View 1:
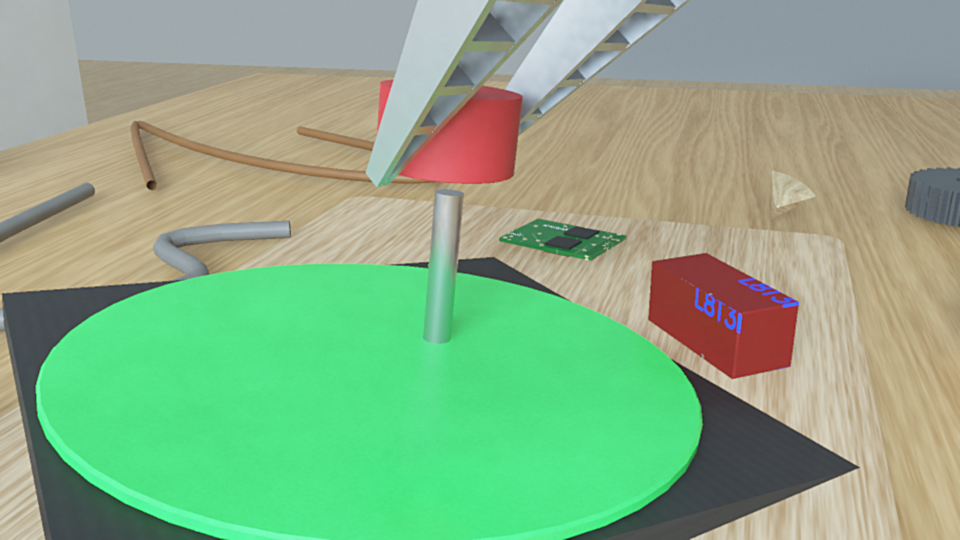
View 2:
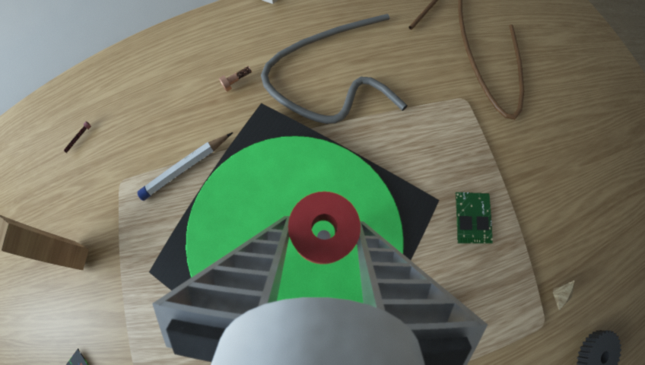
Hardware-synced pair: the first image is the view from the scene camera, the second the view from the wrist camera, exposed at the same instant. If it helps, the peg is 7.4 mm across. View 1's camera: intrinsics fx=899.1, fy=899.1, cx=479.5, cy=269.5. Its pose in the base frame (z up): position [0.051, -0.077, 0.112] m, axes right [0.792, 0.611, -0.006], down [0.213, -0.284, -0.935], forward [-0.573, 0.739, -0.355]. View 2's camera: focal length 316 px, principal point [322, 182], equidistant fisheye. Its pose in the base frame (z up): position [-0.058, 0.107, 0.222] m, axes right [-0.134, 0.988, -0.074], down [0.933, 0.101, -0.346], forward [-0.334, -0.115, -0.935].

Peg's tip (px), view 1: [449, 192]
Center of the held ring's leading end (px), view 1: [444, 168]
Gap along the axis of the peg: 6.0 mm
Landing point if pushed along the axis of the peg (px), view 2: [322, 233]
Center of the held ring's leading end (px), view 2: [323, 232]
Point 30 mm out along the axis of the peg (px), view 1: [460, 71]
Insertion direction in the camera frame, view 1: [-0.10, 0.95, 0.30]
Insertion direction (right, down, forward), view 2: [-0.03, 0.29, 0.96]
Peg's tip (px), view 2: [323, 236]
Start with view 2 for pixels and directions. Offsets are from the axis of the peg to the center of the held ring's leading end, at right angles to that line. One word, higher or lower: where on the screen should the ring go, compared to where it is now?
lower
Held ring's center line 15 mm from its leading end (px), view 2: [324, 227]
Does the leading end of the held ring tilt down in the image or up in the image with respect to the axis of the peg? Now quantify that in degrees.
Up, 0.1°
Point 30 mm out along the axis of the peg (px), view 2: [325, 228]
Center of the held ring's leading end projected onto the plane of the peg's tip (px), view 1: [442, 191]
